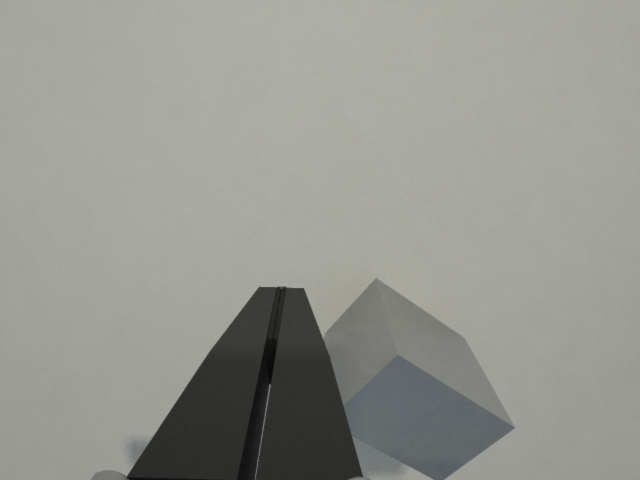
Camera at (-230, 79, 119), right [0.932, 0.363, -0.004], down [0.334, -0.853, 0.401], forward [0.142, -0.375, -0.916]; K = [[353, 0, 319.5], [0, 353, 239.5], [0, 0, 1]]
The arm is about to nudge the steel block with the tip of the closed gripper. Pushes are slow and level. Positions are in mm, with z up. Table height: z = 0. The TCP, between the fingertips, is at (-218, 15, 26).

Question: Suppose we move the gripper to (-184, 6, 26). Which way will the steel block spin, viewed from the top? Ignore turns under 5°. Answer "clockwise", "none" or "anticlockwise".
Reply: none

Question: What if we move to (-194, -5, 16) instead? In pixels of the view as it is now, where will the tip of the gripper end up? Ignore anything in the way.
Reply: (327, 353)

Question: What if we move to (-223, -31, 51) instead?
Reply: (205, 470)

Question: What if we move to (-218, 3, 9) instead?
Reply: (276, 307)

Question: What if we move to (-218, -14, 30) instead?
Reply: (253, 382)
